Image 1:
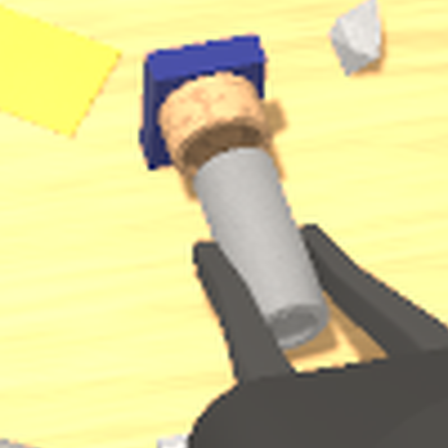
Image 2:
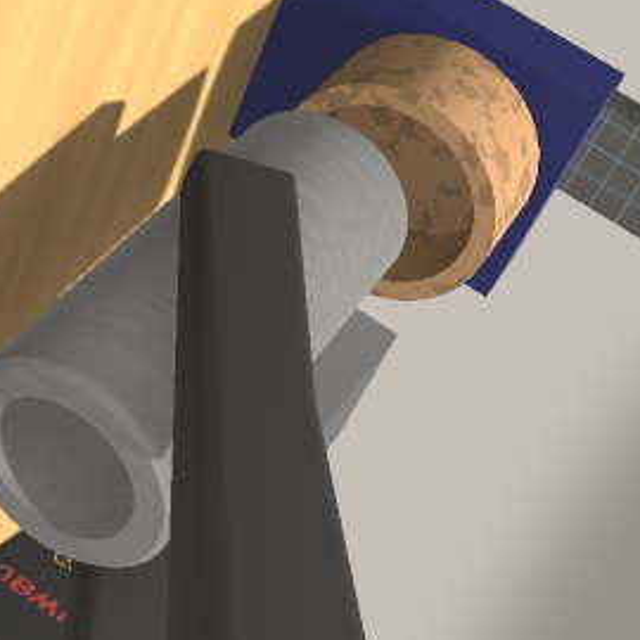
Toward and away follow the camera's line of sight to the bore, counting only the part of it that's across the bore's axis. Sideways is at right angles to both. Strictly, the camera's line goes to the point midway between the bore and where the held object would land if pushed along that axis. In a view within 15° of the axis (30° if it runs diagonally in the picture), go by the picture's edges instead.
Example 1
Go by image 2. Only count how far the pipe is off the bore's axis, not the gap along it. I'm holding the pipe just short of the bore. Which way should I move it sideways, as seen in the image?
Right.
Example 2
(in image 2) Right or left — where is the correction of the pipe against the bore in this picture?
Right
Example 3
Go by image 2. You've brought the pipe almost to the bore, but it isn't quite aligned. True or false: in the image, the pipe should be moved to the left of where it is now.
False
